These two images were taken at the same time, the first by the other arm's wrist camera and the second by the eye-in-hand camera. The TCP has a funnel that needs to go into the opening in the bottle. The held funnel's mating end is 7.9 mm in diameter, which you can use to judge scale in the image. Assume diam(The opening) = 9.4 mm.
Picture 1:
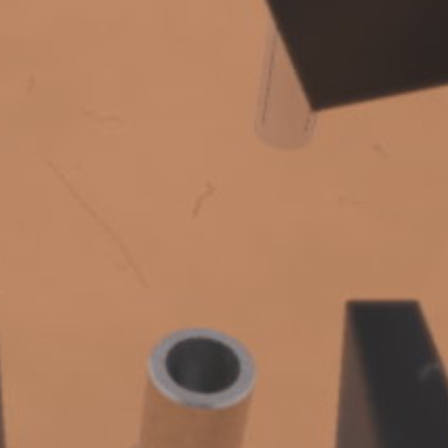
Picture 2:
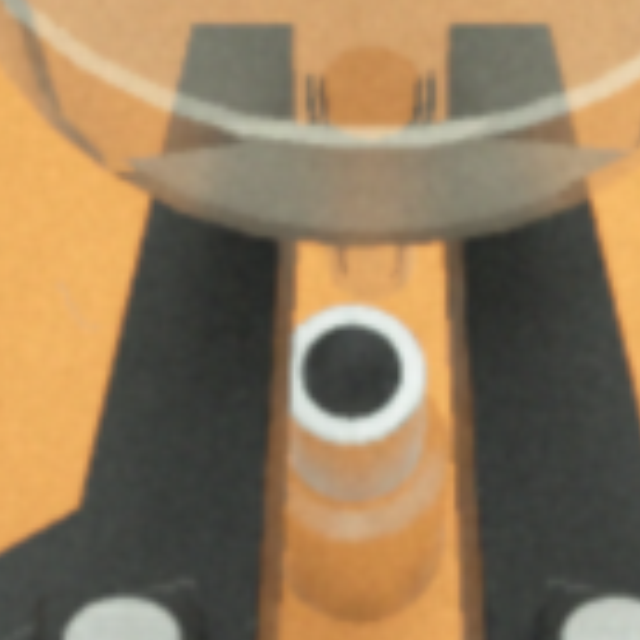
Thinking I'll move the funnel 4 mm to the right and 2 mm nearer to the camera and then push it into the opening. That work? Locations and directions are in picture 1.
No. That move goes the wrong way. Move the funnel 4 mm to the left and 2 mm nearer to the camera. Then push it straight in.
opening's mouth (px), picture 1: x=202, y=364
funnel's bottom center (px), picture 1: x=283, y=131
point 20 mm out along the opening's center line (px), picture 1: x=222, y=245
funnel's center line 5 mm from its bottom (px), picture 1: x=290, y=93
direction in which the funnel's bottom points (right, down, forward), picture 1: [-0.10, 0.73, 0.67]
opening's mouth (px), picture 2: x=351, y=371
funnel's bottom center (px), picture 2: x=370, y=260
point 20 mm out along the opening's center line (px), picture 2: x=348, y=289
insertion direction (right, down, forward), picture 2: [0.00, 0.53, 0.85]
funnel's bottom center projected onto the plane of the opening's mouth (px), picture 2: x=372, y=416
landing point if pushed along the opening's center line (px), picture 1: x=239, y=361
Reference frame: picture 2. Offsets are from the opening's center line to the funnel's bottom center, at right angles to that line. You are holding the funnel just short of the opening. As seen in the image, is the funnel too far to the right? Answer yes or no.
Yes
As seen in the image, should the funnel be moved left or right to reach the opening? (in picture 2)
Left
